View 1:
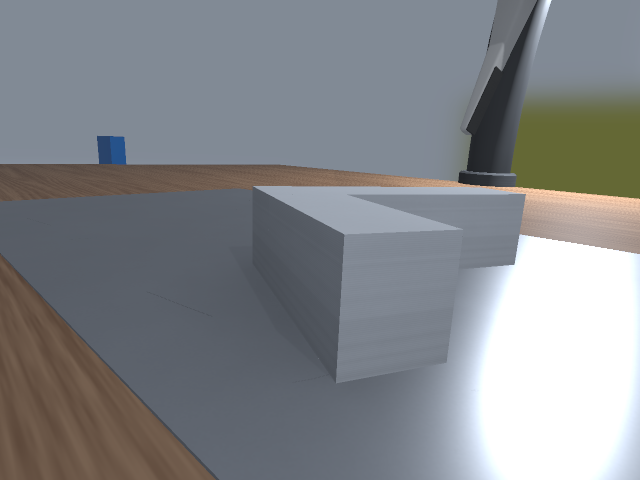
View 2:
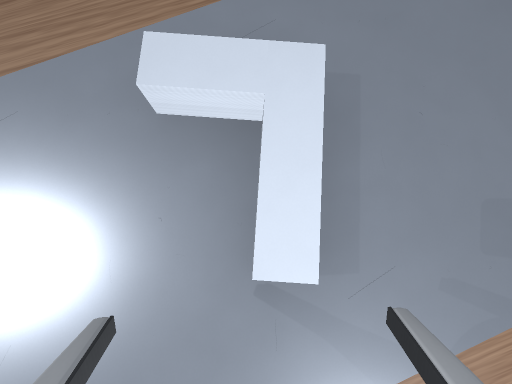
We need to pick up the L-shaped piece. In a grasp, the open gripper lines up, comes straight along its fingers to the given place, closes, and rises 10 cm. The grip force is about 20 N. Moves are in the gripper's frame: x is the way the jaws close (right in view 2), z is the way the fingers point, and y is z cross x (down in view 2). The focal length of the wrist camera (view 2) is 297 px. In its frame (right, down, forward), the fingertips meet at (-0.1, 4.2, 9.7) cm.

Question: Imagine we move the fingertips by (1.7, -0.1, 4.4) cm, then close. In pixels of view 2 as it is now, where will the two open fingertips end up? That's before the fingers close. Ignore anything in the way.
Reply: (191, 256) and (379, 251)

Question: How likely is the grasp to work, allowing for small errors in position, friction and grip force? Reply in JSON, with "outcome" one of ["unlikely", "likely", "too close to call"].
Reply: {"outcome": "likely"}

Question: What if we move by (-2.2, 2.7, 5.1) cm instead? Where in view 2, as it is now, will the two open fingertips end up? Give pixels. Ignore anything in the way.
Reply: (122, 302) and (295, 297)

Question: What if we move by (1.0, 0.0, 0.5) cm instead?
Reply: (150, 313) and (408, 305)
